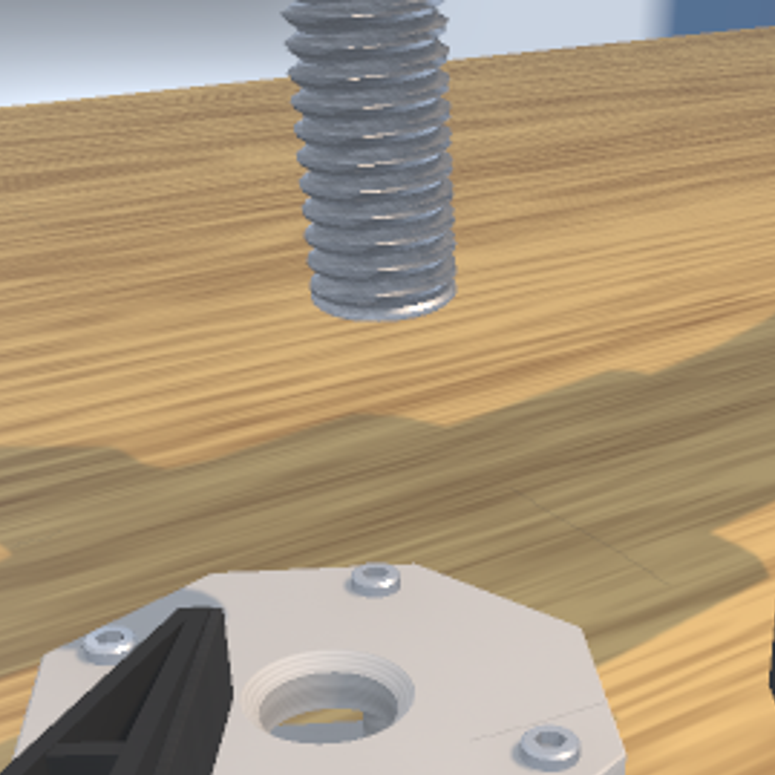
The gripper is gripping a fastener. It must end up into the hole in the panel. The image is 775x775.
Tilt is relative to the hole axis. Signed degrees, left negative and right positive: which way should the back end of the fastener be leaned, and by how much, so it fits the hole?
+2°

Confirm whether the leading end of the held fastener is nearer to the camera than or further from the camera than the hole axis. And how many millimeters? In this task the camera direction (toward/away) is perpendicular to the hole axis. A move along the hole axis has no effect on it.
further, 10.7 mm

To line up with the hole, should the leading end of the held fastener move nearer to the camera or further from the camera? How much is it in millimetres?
nearer, 10.7 mm

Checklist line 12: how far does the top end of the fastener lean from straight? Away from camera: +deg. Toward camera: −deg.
-3°

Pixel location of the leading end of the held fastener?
(384, 296)

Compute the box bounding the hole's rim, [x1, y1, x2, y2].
[257, 658, 397, 733]

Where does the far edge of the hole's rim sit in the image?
(327, 657)

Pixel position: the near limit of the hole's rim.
(327, 733)

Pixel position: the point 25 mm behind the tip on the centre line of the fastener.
(367, 38)

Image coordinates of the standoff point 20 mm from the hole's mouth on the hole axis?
(317, 538)

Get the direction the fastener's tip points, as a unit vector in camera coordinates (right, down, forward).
[0.03, 0.81, 0.59]

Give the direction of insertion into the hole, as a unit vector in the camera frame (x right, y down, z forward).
[0.00, 0.84, 0.55]

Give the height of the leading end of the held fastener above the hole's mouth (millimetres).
42.6 mm

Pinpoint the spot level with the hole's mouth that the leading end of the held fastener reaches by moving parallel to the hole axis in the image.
(394, 643)

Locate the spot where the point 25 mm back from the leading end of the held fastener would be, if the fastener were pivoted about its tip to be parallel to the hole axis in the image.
(376, 35)
